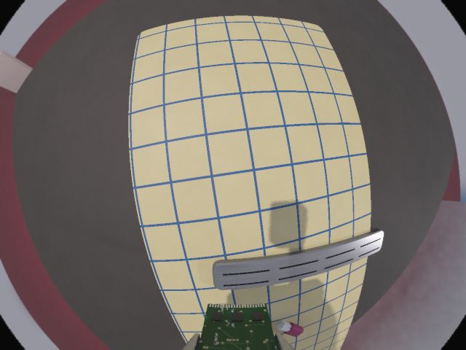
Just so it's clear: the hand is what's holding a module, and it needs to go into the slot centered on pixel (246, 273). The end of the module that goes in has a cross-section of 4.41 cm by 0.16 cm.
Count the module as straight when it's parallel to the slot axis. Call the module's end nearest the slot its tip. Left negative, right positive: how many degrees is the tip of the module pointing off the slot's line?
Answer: 5°
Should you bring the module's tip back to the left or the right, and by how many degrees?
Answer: The left, 5°
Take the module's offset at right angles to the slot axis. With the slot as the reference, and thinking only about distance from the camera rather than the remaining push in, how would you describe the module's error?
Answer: Further from the camera than the target
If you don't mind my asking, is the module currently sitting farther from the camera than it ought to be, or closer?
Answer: farther
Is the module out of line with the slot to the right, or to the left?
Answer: left
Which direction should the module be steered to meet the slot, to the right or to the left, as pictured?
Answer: It should be steered to the right.
